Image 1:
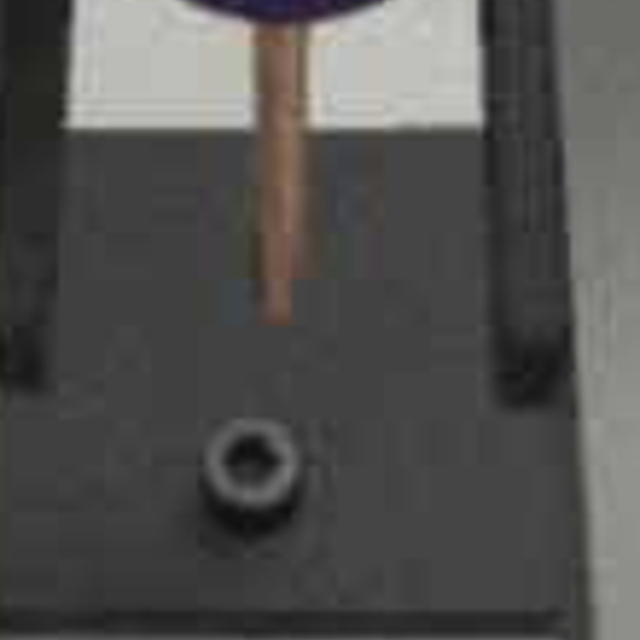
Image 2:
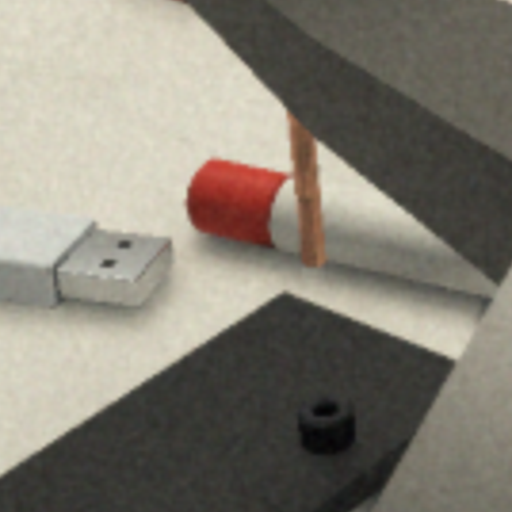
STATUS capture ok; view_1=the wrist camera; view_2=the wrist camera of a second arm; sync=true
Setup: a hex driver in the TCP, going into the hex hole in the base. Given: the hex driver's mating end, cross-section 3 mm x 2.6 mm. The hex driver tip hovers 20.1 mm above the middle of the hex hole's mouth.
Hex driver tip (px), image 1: (278, 297)
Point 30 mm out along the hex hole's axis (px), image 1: (249, 235)
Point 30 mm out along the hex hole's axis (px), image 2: (305, 201)
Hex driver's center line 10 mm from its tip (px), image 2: (307, 191)
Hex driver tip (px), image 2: (314, 262)
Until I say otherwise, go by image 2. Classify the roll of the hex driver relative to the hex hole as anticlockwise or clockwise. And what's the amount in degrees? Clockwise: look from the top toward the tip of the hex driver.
Hard to tell from this view: probably between 30.0° clockwise and 2.0° anticlockwise. I'd look again from closer, or from another side.
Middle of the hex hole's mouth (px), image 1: (251, 459)
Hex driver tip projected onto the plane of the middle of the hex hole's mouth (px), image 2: (326, 398)
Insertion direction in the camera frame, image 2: [-0.02, 0.88, 0.48]
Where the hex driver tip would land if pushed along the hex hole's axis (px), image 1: (277, 441)
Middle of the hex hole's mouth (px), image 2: (325, 408)
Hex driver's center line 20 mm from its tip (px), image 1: (279, 122)
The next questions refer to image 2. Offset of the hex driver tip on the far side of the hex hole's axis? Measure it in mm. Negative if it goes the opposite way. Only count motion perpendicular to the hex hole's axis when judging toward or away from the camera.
2.2
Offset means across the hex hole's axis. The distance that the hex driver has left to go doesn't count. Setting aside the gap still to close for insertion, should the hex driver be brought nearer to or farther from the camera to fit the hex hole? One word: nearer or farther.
nearer
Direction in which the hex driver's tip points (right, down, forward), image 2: [-0.02, 0.88, 0.48]
